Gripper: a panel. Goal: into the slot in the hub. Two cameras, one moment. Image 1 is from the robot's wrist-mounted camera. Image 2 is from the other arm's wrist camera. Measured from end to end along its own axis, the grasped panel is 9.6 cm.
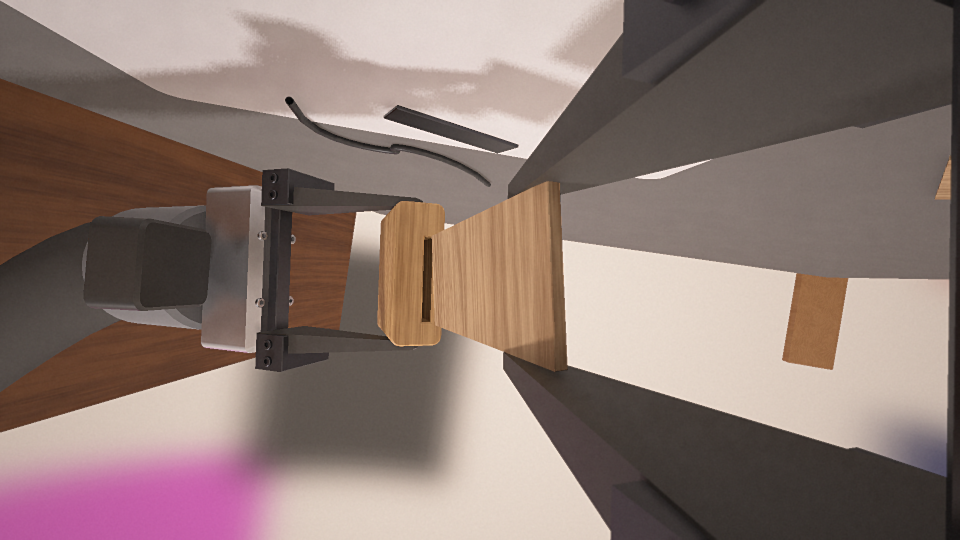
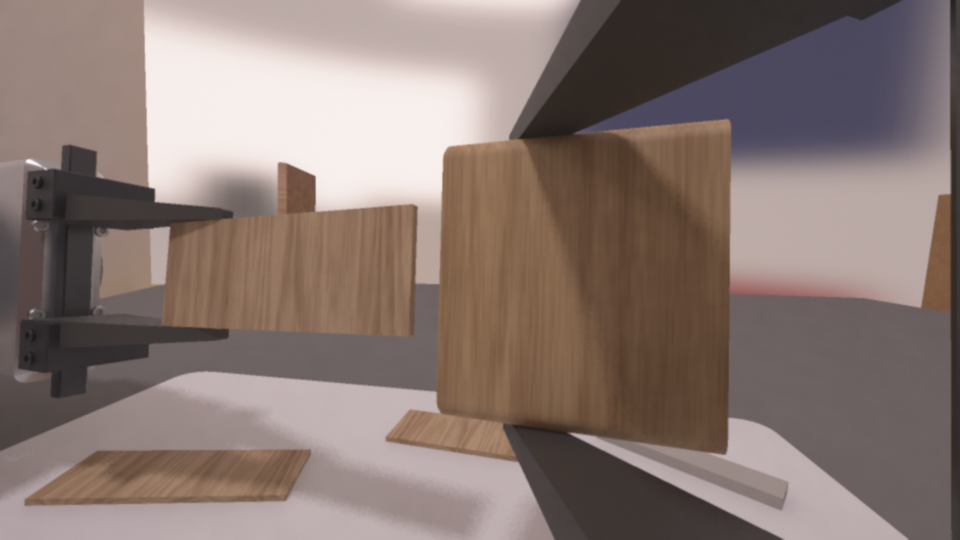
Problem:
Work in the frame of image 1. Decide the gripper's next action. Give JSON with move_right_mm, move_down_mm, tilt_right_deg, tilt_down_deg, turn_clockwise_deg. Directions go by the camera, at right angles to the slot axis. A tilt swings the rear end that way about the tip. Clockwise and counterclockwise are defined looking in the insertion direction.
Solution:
{"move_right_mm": -0.4, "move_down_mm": 0.0, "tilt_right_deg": 0, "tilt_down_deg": 2, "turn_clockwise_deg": 4}
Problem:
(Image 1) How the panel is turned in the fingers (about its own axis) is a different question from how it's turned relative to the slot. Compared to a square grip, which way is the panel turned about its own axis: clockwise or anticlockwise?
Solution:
anticlockwise
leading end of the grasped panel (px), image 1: (436, 280)
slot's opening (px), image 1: (427, 279)
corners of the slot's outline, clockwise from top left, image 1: (424, 237), (433, 237), (430, 321), (421, 321)
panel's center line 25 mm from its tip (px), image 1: (453, 279)
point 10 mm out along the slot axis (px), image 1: (432, 280)
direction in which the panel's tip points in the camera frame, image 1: [-0.33, 0.03, 0.94]
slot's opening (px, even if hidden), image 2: (463, 270)
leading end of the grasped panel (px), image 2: (413, 269)
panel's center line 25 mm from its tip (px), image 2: (337, 271)
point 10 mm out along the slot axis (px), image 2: (428, 270)
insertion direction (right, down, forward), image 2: [0.94, 0.01, -0.35]
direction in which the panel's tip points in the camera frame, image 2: [0.94, -0.02, -0.35]
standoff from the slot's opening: 14.8 mm
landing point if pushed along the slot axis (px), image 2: (464, 270)
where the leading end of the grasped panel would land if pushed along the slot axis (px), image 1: (428, 279)
